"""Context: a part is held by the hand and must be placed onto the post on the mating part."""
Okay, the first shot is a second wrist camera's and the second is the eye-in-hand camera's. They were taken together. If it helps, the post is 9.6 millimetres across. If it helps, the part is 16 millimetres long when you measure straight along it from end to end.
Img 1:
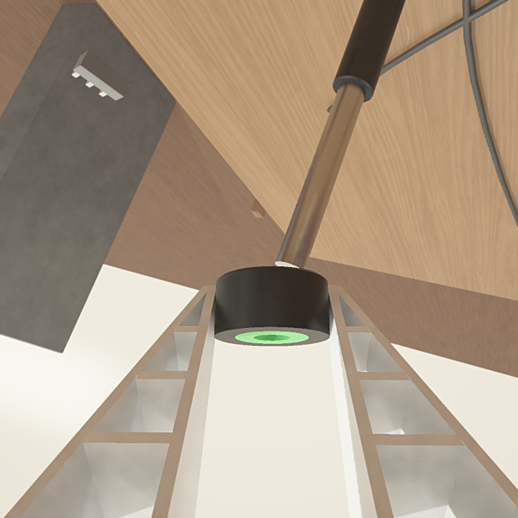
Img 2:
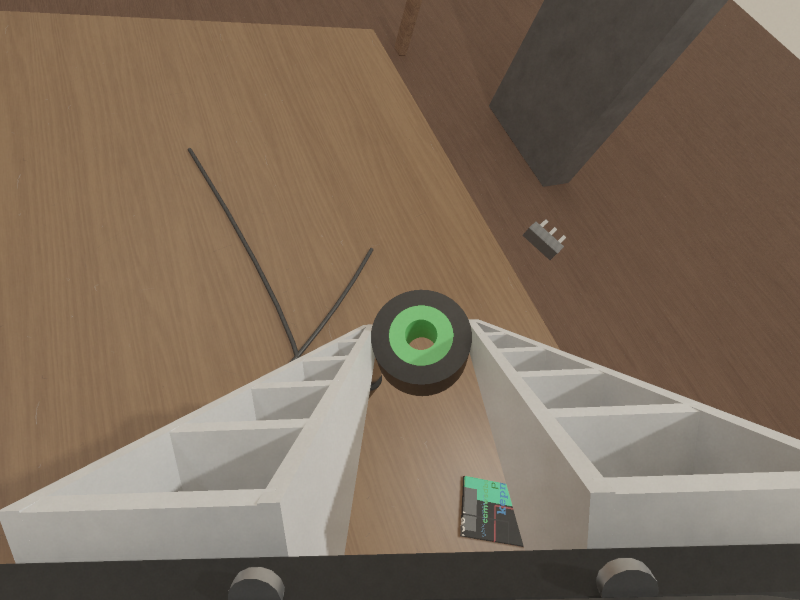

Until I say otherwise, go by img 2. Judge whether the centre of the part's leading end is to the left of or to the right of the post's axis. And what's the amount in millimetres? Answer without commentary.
right, 3 mm
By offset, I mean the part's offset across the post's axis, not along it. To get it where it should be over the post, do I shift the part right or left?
left
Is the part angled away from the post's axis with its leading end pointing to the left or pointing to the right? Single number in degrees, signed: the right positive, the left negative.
19
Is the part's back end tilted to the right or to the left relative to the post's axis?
left
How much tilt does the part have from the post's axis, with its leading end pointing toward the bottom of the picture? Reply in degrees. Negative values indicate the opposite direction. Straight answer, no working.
-3
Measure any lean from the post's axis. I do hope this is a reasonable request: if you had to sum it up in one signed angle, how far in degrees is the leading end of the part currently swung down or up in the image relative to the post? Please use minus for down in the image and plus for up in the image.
+3°
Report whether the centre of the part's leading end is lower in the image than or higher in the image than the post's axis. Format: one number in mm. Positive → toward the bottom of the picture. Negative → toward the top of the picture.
15
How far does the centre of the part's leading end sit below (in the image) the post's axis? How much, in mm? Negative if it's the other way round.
15
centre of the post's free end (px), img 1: (289, 267)
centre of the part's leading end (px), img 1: (271, 281)
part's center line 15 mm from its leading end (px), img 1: (271, 334)
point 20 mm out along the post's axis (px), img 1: (268, 327)
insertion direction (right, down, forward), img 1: [0.34, -0.91, 0.24]
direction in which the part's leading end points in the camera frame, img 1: [0.01, -0.95, 0.31]
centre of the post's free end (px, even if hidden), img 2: (405, 322)
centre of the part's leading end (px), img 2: (421, 351)
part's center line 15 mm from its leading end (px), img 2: (421, 335)
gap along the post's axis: 10 mm
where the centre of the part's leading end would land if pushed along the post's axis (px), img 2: (413, 360)
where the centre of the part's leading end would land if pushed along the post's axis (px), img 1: (282, 251)
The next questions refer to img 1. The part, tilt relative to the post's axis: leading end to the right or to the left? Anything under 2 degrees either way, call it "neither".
left
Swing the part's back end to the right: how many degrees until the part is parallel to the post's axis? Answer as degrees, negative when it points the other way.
-19
